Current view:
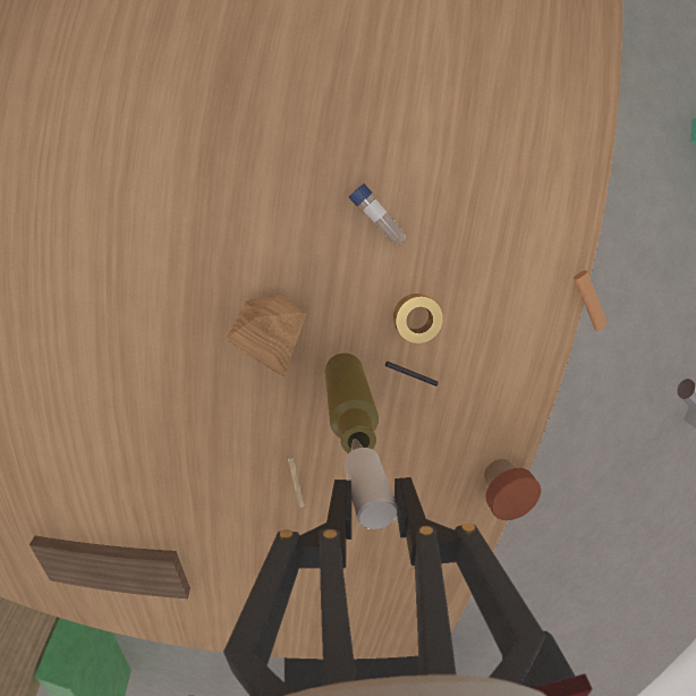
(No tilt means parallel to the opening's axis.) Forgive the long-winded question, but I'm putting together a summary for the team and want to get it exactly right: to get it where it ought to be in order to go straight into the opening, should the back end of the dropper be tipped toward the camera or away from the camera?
Toward

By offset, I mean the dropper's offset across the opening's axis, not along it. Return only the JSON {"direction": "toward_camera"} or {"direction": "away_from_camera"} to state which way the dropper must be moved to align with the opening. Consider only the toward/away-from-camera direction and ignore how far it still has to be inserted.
{"direction": "away_from_camera"}

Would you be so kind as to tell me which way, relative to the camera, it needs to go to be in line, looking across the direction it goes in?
Away from the camera

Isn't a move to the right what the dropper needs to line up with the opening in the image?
Yes

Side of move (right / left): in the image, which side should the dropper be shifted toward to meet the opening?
Right

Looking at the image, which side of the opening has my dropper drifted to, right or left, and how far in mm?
Left, 2.0 mm

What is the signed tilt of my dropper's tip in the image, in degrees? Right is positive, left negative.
-4°
